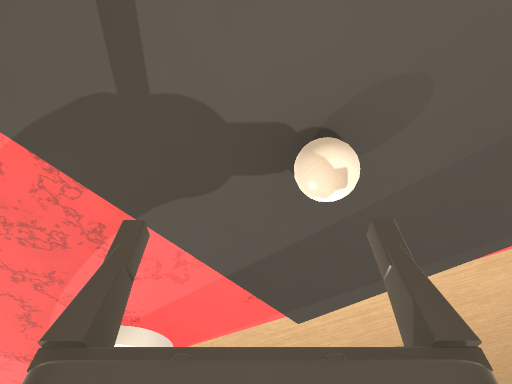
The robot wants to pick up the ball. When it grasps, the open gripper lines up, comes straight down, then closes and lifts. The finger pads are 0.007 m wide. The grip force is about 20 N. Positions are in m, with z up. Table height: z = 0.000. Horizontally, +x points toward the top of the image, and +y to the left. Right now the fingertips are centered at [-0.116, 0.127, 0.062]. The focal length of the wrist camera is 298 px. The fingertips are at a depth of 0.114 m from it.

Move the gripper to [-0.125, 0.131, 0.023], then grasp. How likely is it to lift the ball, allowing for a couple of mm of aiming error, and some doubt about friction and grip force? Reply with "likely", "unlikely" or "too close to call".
unlikely
